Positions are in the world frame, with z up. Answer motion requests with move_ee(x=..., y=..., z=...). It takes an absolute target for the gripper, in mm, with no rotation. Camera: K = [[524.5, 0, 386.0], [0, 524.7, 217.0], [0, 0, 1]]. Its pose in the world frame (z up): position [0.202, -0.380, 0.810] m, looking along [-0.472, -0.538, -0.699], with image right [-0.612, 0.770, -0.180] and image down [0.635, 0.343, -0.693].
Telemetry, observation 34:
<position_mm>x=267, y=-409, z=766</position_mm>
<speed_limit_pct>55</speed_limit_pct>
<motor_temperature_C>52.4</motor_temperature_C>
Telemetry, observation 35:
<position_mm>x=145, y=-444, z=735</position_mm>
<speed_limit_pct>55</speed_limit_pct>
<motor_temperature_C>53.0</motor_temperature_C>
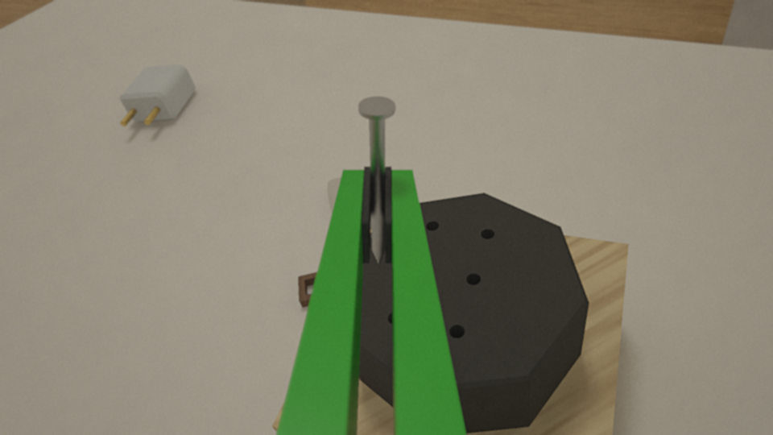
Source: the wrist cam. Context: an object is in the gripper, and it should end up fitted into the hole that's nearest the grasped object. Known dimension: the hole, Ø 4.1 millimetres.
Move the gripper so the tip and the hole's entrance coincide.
move_ee(x=145, y=-444, z=712)
